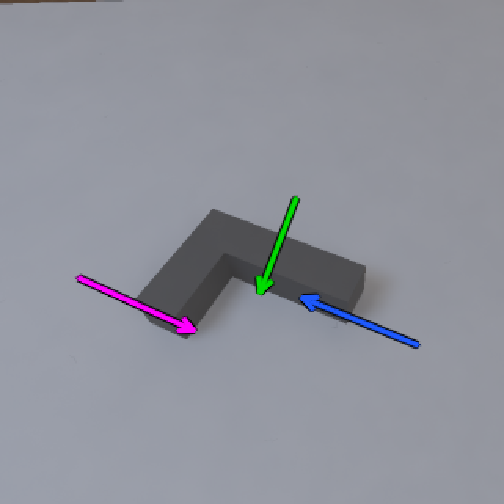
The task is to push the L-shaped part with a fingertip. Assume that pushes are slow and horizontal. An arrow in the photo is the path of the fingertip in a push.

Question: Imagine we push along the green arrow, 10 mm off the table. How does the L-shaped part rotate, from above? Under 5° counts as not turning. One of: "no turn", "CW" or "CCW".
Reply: CW
